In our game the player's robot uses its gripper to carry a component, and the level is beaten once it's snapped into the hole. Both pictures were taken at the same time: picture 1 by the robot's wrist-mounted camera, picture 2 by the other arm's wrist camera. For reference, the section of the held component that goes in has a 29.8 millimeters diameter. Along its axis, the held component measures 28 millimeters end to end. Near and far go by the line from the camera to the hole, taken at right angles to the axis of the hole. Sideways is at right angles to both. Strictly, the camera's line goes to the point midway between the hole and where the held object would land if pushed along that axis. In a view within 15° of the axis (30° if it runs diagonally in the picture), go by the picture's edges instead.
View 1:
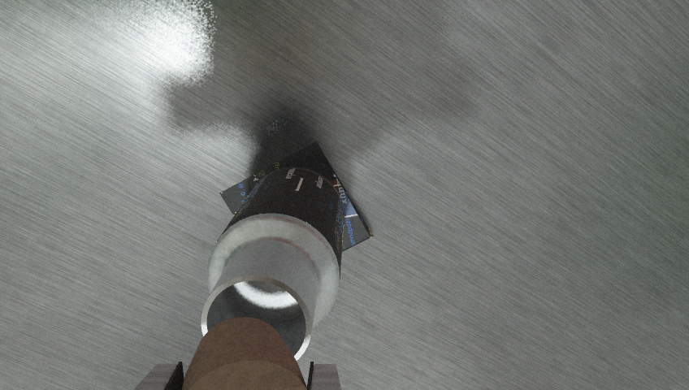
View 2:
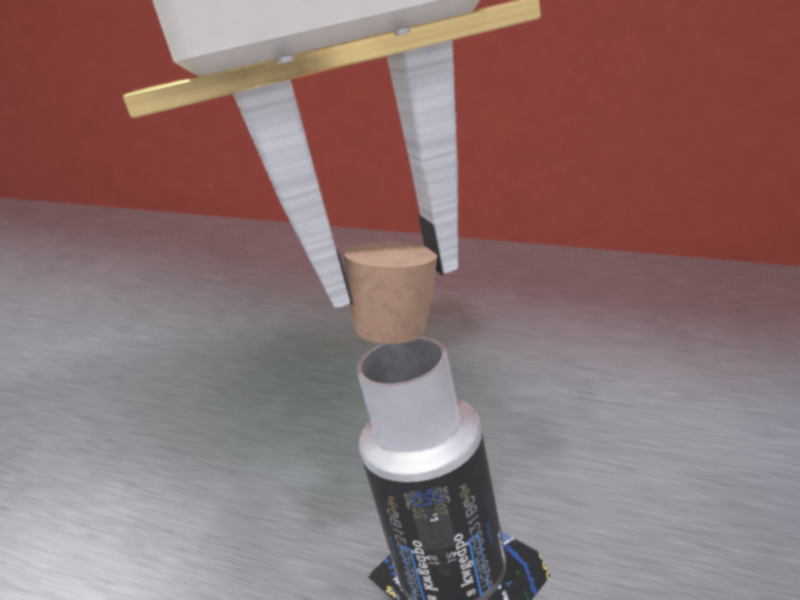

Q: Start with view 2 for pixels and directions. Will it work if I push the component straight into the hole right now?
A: No. Swing the component's back end 14° left and 4° to the near side, pivoting on its leading end. Shift the component 1.6 mm right and 1.8 mm to the far side. Then push it straight in.
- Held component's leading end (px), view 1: (240, 357)
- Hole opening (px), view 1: (256, 326)
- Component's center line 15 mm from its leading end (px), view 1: (243, 388)
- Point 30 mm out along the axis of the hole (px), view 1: (235, 387)
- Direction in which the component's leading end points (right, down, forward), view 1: [-0.22, -0.25, 0.94]
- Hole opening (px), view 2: (401, 359)
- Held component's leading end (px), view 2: (389, 329)
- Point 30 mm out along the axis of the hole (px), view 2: (383, 286)
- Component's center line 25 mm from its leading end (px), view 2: (390, 262)
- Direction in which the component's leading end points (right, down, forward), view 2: [-0.02, 0.94, 0.34]
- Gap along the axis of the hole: 14.2 mm
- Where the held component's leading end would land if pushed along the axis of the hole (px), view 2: (397, 363)
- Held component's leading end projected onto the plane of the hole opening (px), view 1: (250, 330)

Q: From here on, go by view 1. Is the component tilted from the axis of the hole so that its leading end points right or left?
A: Left

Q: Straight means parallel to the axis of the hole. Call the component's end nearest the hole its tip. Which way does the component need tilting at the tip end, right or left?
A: Right
